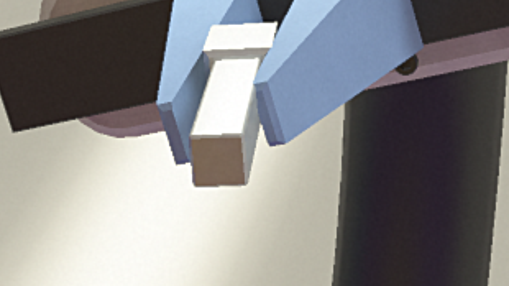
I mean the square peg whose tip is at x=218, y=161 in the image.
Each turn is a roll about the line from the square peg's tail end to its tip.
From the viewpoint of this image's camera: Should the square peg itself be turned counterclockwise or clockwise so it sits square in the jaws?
Counterclockwise
